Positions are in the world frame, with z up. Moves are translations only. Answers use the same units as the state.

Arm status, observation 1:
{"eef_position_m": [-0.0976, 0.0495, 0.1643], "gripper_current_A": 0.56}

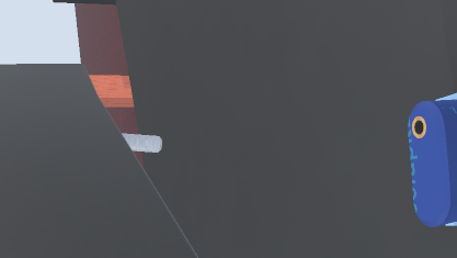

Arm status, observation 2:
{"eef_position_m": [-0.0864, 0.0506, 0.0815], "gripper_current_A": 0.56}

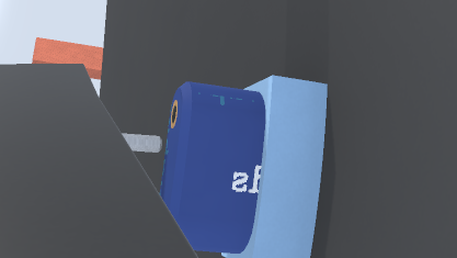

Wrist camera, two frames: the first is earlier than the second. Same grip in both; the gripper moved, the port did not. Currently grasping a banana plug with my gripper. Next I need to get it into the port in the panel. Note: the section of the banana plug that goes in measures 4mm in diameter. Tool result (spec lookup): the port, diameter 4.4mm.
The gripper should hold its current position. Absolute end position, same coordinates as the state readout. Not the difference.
[-0.0864, 0.0506, 0.0815]
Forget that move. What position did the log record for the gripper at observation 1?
[-0.0976, 0.0495, 0.1643]
